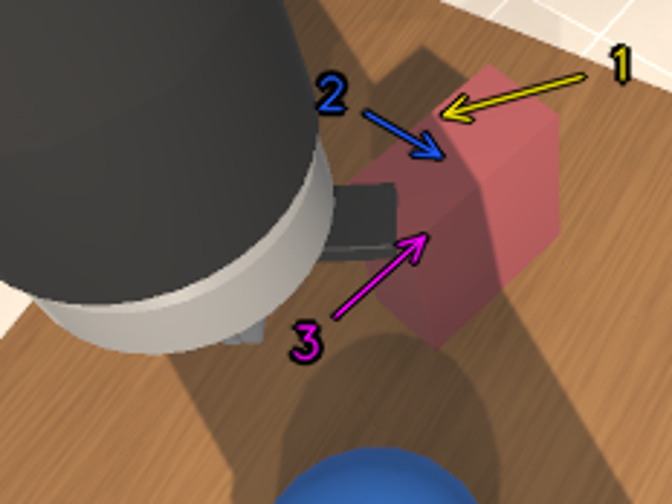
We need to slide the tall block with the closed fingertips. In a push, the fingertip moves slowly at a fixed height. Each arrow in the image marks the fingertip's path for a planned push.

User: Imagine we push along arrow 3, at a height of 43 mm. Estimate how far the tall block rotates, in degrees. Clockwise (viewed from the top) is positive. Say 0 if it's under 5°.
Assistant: 0
